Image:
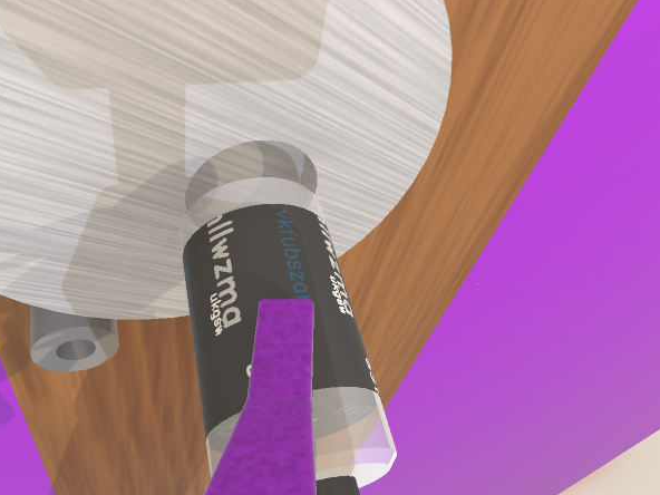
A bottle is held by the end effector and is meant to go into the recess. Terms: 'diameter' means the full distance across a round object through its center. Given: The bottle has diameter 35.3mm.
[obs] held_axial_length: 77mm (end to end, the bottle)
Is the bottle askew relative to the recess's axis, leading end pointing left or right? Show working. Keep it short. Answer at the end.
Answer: Leading end at (250, 219)
20 mm back along its center line: (265, 286)
If it were straight, that would be at (271, 280)
The difference has a component of 7.7 px left
At about 4.38 px/mm, that's 7.7 / 4.38 = 1.8 mm
Its rear end leans asin(1.8 / 20) = 5° that way, so its leading end points right
Answer: Right

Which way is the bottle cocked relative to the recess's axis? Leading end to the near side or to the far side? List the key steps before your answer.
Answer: If it were straight, the bottle would be seen about 48° from end-on
It's seen about 53° from end-on
Its rear end leans 53 - 48 = 5° to the far side, so its leading end points to the near side
Answer: Near side

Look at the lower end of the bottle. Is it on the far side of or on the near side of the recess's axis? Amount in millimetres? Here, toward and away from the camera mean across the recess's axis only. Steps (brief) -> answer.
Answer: Leading end at (250, 219), recess at (253, 194)
Gap along the axis ≈ 13.1 mm
Pushed straight in, it lands at (239, 184)
Its miss has a component of 14.1 px to the near side
Scale that way ≈ 2.66 px/mm
Offset = 14.1 / 2.66 = 5.3 mm
Answer: Near side, 5.3 mm

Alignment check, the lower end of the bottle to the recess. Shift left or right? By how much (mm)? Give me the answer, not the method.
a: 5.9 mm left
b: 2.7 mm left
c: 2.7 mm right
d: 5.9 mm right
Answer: c
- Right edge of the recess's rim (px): (316, 173)
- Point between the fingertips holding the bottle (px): (292, 371)
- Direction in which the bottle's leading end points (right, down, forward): [-0.25, -0.81, 0.53]
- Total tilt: 7 degrees
